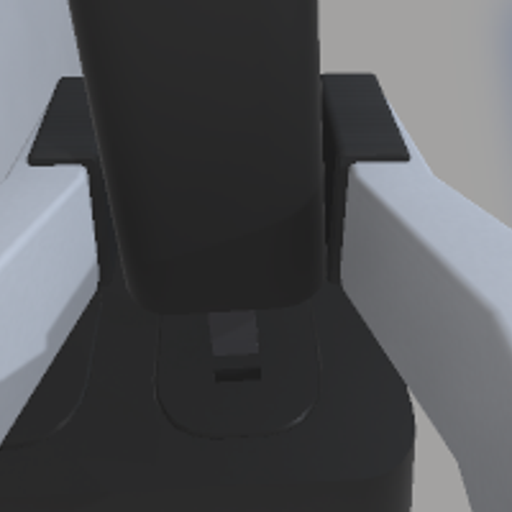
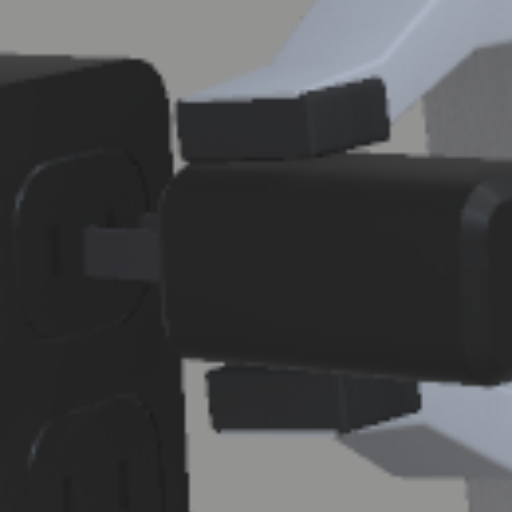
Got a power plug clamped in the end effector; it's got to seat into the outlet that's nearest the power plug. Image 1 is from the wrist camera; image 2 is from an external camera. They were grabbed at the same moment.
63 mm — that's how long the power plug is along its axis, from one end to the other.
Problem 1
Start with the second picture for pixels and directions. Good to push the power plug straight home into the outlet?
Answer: Yes. It's lined up and straight, so guide it straight in.

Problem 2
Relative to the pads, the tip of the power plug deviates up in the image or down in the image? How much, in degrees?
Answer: 5 degrees up

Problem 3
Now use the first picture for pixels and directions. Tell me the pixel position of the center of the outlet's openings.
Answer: (235, 335)

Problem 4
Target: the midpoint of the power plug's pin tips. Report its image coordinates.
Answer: (234, 313)

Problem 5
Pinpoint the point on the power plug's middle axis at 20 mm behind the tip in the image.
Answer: (222, 210)

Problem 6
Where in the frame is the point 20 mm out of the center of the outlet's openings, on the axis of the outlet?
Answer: (224, 236)

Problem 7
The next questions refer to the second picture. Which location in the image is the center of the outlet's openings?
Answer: (83, 243)

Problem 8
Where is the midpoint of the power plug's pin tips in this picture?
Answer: (114, 244)

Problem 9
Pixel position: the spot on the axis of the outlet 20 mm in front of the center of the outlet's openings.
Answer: (211, 252)

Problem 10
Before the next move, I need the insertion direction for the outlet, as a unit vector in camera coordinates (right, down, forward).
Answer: [-0.67, -0.02, 0.74]

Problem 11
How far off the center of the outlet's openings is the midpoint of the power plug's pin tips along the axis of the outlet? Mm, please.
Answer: 4.9 mm

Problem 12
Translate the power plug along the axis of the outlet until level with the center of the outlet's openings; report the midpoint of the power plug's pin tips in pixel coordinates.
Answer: (83, 242)

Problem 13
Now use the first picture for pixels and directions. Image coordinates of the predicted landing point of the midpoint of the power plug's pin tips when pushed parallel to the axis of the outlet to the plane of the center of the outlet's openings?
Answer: (237, 335)
